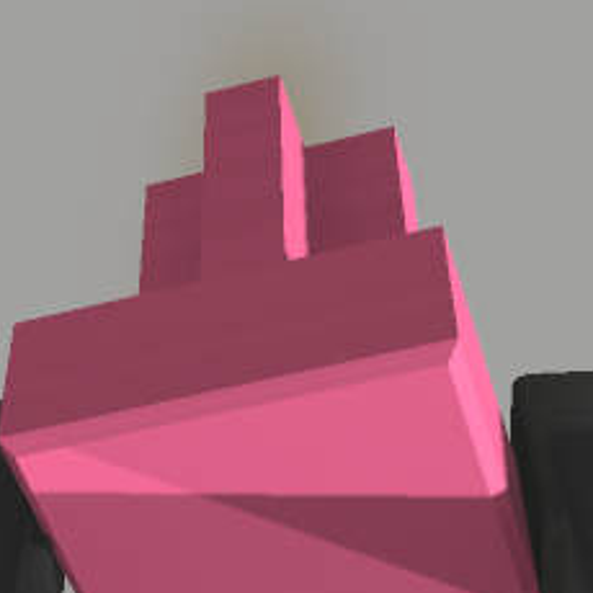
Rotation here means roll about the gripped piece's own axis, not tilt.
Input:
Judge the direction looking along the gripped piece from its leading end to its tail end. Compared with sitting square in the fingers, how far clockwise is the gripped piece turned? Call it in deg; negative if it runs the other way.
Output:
14

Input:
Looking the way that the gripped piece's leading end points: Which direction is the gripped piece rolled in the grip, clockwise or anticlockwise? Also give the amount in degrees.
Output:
Anticlockwise, 14°

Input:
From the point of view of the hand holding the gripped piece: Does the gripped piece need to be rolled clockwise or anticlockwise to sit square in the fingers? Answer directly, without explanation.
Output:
Clockwise

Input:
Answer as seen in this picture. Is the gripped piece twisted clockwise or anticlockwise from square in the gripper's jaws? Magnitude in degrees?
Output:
Anticlockwise, 14°
